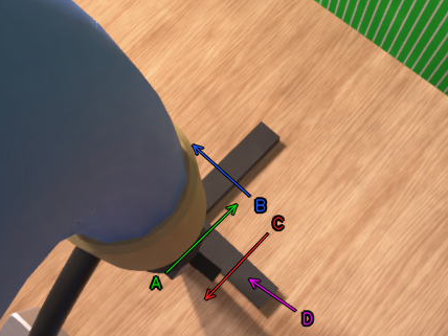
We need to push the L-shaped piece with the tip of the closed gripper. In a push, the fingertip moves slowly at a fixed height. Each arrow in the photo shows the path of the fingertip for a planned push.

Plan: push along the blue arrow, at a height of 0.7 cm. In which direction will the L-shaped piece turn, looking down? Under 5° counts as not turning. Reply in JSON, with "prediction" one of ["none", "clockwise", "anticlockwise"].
{"prediction": "anticlockwise"}
